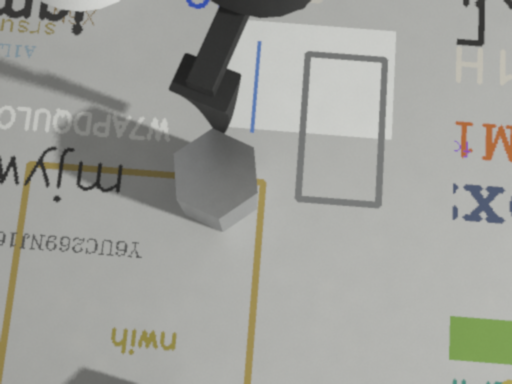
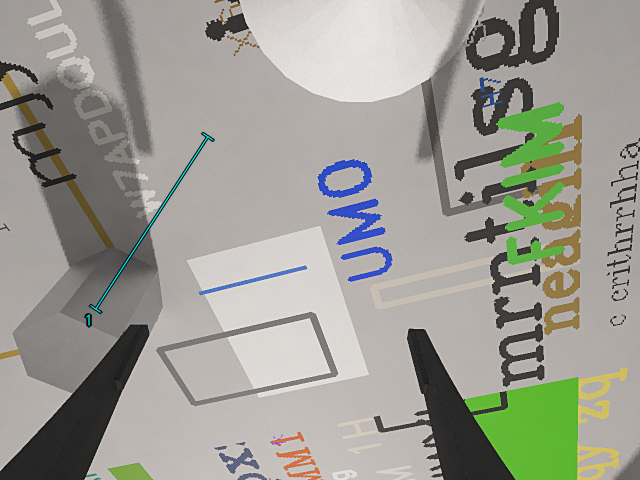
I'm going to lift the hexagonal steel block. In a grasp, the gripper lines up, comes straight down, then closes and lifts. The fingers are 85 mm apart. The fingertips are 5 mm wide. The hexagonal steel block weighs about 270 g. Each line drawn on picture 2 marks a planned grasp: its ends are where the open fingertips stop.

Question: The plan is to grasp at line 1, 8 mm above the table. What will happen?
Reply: A finger hits the hexagonal steel block on the way in.
